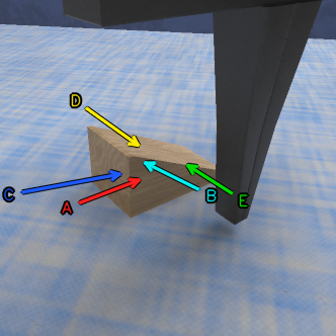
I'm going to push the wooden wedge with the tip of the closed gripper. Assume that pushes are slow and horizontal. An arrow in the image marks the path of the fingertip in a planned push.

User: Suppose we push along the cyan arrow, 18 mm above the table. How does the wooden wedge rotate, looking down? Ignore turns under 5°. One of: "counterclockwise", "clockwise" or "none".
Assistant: clockwise
